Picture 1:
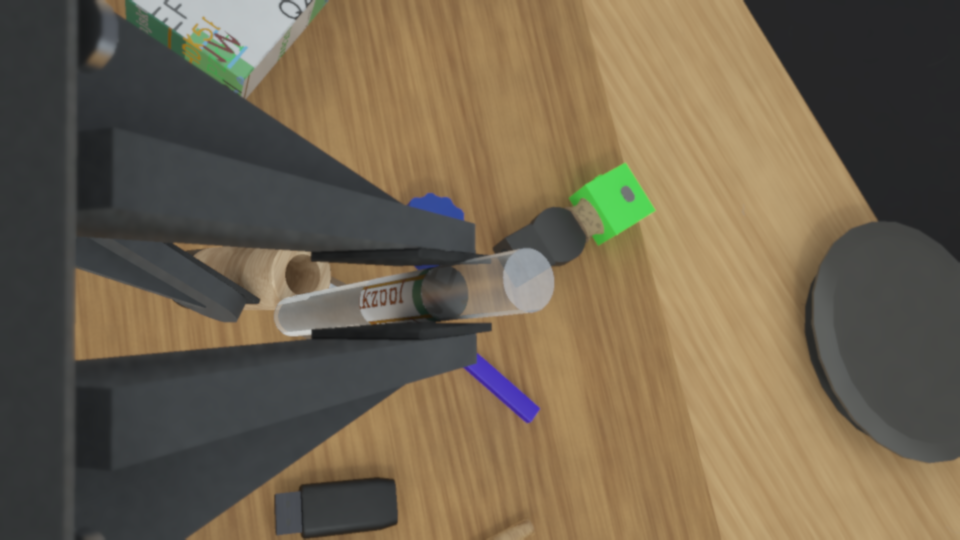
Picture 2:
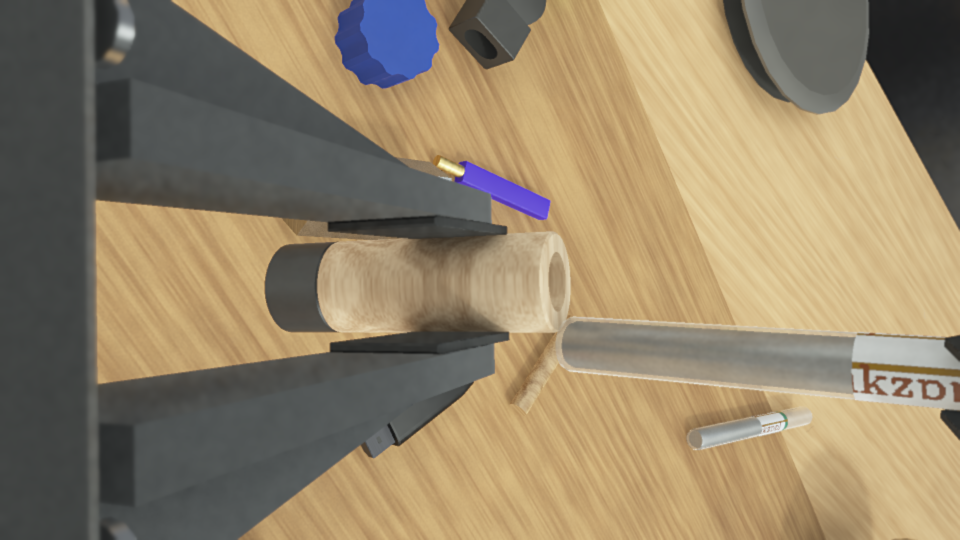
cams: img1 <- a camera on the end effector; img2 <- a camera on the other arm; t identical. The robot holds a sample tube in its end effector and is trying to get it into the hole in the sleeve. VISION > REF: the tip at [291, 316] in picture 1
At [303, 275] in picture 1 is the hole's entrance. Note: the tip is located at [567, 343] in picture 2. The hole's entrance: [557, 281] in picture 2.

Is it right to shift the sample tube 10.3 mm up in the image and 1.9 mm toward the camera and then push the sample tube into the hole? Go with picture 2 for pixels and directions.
Not yet. Swing the sample tube's rear end 3 degrees up in the image and 13 degrees away from the camera, pivoting on its tip. Then make that move, and push it straight in.
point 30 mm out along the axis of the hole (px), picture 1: [385, 271]
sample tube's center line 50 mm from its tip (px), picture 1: [394, 300]
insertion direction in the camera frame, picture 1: [-0.74, 0.03, 0.68]
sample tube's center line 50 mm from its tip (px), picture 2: [900, 369]
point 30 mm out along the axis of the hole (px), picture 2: [746, 277]
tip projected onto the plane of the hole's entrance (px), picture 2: [561, 343]
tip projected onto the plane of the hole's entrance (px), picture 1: [288, 316]
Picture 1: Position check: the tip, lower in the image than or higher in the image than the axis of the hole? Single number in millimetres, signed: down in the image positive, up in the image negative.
+9.7
